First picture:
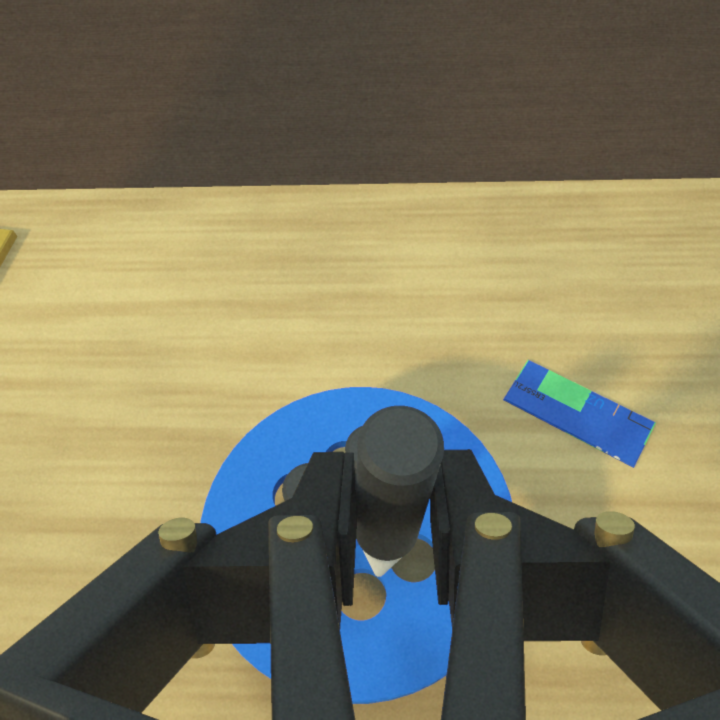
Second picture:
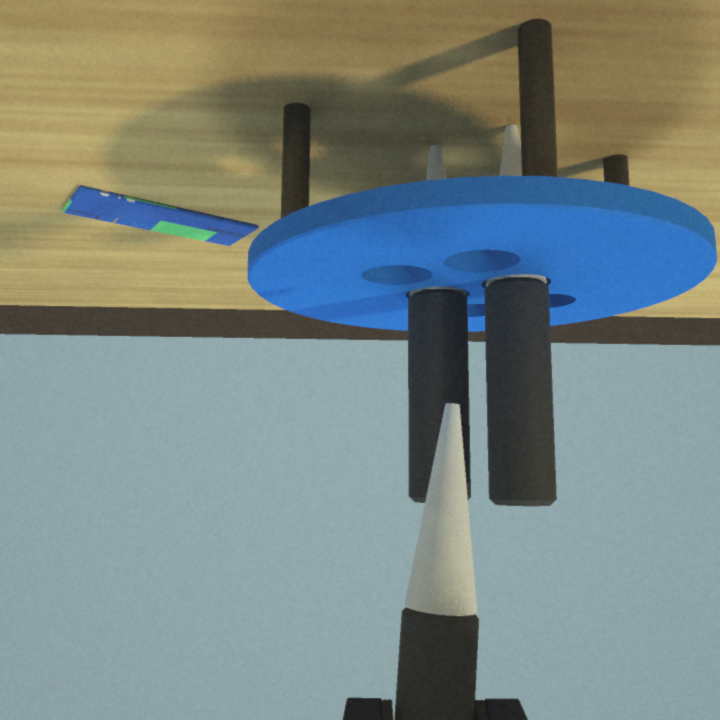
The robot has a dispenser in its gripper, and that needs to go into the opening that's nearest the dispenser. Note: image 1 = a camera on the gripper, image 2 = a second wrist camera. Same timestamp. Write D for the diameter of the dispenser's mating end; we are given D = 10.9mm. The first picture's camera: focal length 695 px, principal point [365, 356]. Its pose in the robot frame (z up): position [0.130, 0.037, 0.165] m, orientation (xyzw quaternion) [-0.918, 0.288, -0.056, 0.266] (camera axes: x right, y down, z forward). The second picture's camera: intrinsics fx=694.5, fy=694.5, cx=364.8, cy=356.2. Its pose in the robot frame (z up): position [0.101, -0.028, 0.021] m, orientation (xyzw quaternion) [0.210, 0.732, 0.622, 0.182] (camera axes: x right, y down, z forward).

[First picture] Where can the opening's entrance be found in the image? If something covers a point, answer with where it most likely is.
[361, 594]

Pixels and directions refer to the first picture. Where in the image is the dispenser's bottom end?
[379, 571]

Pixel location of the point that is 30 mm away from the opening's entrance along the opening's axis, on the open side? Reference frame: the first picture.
[353, 561]

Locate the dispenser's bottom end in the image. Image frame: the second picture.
[452, 404]

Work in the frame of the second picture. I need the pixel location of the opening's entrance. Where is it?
[481, 261]

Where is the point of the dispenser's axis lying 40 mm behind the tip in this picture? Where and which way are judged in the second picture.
[436, 673]

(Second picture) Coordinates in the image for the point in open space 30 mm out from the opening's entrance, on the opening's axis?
[485, 445]

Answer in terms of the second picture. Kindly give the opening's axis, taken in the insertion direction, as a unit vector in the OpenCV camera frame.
[0.01, -0.99, 0.16]

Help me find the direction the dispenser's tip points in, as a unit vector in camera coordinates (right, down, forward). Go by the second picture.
[0.08, -0.98, 0.17]

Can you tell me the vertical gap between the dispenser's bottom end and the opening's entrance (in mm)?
23.6 mm

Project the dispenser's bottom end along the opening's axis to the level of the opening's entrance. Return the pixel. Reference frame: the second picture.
[450, 260]

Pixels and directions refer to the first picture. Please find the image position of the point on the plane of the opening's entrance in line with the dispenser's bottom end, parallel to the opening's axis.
[382, 596]

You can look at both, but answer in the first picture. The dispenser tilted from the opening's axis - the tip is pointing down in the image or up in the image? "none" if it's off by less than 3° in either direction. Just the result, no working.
none

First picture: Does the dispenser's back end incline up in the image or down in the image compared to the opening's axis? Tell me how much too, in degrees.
Down, 1°

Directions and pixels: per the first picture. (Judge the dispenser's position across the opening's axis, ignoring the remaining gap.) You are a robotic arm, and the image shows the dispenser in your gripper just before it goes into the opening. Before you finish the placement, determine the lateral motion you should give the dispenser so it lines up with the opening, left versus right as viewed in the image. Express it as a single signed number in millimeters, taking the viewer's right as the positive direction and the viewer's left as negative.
-5.2 mm

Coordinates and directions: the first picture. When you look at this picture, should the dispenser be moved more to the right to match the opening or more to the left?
left

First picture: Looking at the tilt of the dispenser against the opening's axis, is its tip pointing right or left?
Left

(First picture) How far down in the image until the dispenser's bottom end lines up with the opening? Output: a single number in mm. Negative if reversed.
-0.5

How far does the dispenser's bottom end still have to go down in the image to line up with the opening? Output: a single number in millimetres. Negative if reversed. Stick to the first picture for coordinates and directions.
-0.5
